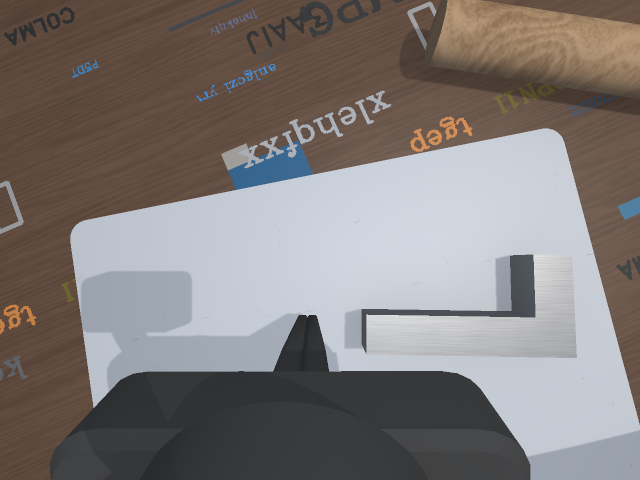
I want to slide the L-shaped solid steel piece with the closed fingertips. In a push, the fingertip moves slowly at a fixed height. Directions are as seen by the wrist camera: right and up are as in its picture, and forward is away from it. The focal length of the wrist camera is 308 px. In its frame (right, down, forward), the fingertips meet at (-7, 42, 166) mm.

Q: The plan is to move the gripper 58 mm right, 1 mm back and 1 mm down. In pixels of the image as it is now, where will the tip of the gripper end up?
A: (415, 321)

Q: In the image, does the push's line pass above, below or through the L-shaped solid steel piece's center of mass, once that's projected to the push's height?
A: Through it

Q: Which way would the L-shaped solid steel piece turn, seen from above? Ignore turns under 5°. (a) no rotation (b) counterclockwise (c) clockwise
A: a

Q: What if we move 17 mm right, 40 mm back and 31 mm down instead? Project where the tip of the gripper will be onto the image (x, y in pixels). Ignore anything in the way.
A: (344, 418)
